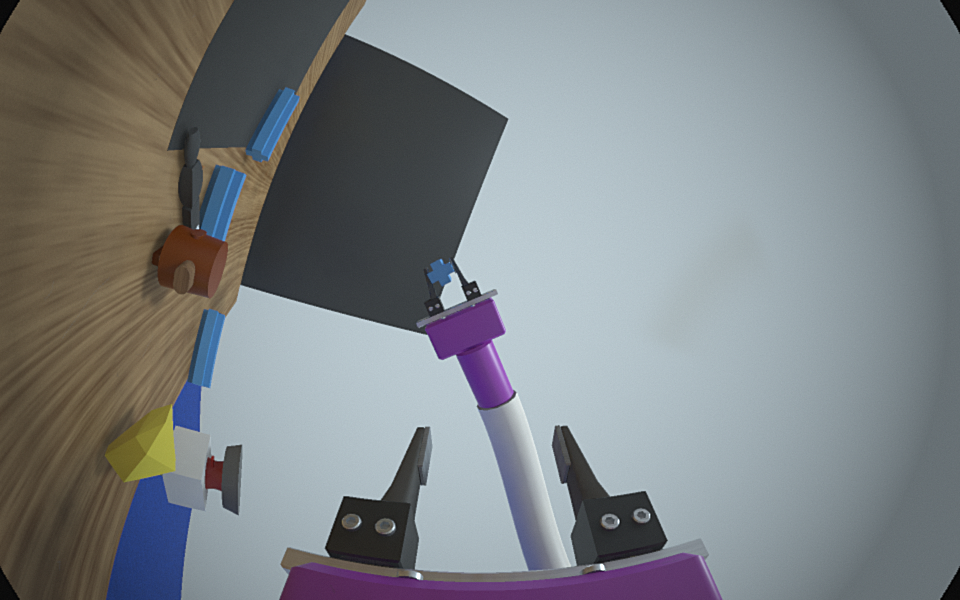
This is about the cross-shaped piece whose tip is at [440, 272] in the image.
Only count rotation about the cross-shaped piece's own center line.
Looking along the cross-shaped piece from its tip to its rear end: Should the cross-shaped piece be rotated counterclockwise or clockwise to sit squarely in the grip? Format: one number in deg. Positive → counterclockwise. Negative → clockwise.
-5
